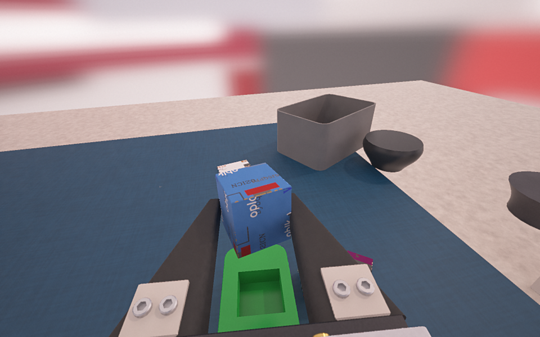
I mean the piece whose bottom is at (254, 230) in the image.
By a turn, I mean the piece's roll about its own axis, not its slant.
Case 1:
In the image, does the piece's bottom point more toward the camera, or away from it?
Away

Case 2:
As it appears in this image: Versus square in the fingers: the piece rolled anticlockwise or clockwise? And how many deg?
20 deg anticlockwise

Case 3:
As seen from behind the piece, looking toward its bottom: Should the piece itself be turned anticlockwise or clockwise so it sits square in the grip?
Clockwise

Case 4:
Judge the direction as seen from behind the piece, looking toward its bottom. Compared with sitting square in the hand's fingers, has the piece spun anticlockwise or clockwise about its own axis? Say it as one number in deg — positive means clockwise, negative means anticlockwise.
-20

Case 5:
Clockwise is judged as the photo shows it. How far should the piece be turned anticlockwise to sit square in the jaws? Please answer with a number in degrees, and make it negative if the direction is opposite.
-20
